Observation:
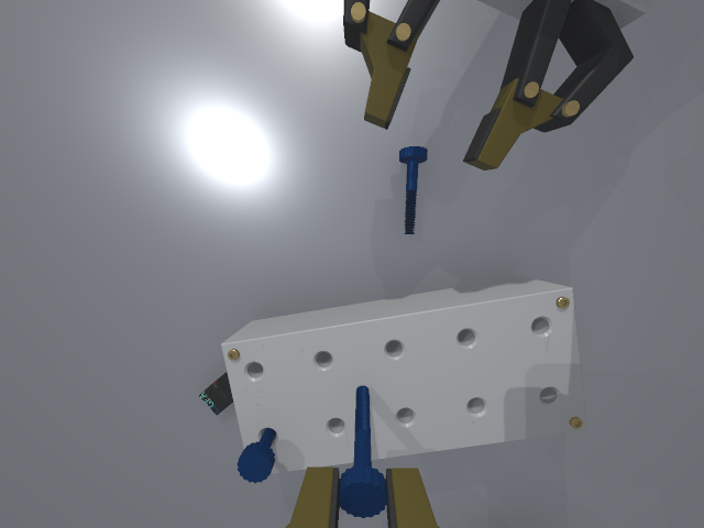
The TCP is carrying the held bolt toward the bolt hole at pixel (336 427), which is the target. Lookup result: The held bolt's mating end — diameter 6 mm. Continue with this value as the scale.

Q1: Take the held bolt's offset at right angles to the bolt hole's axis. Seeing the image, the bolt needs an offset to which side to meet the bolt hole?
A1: The left

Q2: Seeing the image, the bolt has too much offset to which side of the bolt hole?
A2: The right

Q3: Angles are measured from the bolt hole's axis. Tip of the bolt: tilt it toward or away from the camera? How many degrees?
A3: Away, 10°

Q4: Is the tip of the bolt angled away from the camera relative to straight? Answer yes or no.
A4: no

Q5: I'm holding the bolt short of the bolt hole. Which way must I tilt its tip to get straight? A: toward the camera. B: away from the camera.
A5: B

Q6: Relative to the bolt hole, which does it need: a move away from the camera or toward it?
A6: away

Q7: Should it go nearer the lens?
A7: No
